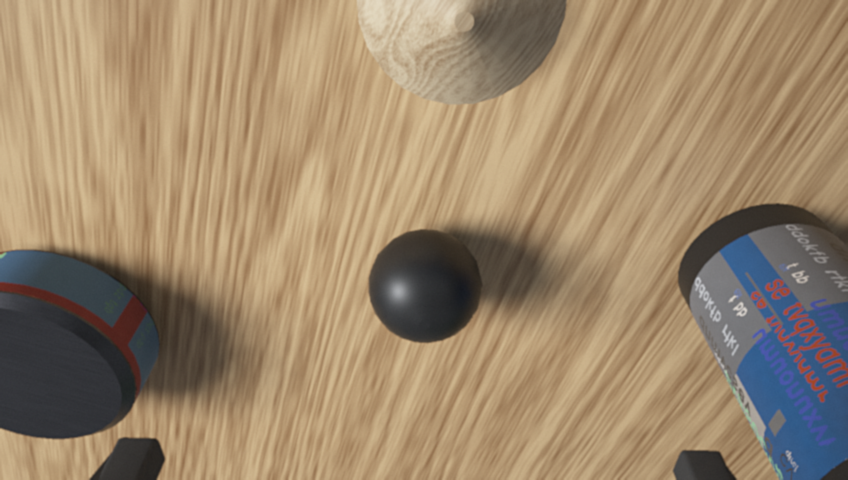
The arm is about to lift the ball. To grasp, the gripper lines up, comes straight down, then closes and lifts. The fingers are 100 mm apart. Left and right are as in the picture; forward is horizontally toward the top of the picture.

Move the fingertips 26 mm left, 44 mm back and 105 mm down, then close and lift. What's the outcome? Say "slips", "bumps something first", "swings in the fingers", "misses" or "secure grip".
secure grip

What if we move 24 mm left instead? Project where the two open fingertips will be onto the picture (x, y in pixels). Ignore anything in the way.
(42, 447) and (553, 458)

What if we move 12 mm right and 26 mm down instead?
(255, 351) and (687, 361)

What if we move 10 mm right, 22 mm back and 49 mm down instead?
(283, 349) and (636, 357)

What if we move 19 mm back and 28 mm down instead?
(223, 400) and (620, 409)

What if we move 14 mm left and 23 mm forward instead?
(51, 365) and (625, 378)
